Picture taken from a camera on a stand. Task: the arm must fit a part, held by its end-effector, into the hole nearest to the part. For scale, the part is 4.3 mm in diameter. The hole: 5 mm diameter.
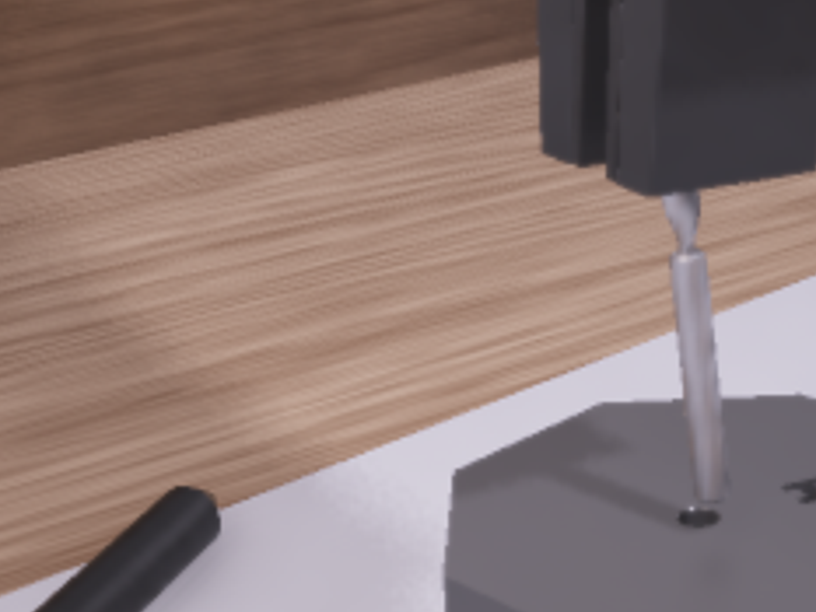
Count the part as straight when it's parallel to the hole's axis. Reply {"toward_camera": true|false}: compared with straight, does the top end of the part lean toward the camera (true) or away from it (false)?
{"toward_camera": false}
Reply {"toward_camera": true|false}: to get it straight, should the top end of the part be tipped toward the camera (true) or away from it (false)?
{"toward_camera": true}
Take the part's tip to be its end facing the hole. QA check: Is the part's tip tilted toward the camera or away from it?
The tip is tilted 6° toward the camera.
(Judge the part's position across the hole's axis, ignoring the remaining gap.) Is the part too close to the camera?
Yes.
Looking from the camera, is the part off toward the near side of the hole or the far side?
Near side
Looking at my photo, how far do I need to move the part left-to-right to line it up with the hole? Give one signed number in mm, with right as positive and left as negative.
-2 mm
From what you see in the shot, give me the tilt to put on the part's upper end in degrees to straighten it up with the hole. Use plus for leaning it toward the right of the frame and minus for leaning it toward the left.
4°
